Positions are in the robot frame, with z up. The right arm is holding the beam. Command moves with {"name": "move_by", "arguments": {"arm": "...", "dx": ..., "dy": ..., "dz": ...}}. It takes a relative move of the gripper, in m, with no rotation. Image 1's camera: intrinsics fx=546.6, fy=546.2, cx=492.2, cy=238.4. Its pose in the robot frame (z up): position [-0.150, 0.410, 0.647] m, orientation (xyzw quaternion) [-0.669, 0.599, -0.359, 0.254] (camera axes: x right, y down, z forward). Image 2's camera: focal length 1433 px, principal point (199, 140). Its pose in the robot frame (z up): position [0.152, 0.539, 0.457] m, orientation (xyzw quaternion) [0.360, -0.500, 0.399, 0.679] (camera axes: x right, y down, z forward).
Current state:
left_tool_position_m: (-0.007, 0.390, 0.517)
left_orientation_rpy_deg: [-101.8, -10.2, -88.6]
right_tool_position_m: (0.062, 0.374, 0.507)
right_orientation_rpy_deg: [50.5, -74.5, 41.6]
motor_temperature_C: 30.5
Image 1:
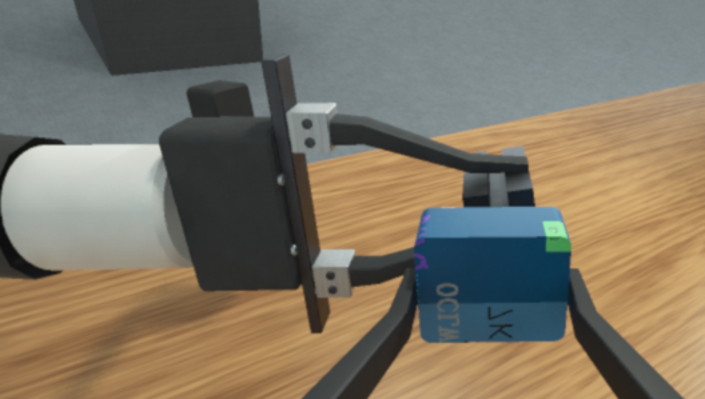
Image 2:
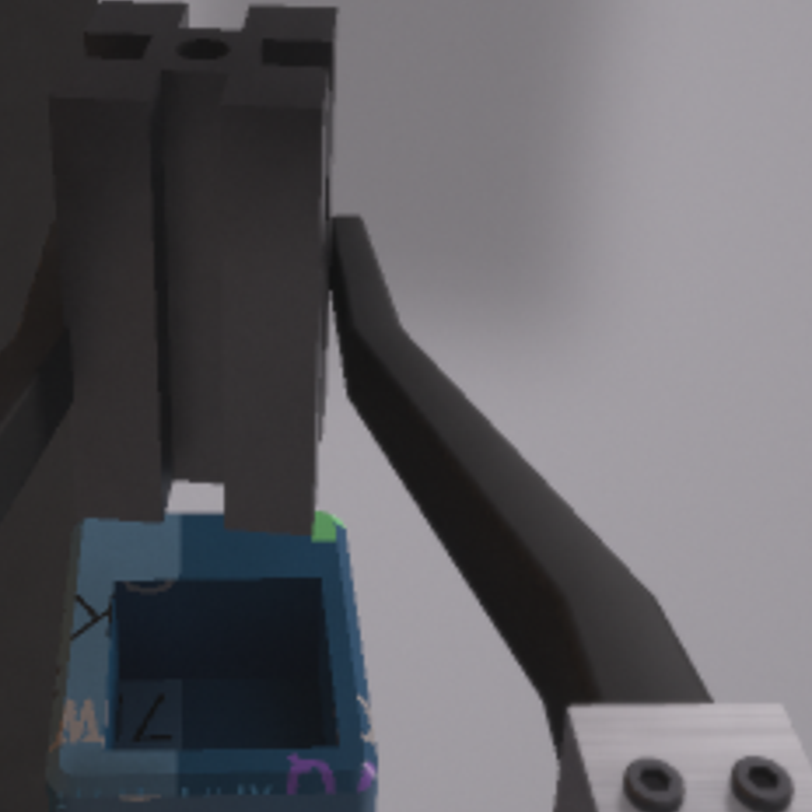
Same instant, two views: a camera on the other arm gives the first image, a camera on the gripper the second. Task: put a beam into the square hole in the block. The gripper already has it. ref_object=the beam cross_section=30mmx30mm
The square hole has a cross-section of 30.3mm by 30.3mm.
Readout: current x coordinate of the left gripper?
-0.007 m
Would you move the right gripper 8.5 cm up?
{"name": "move_by", "arguments": {"arm": "right", "dx": 0.000, "dy": 0.000, "dz": 0.085}}
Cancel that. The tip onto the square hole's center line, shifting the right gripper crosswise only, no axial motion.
{"name": "move_by", "arguments": {"arm": "right", "dx": 0.000, "dy": 0.011, "dz": -0.001}}
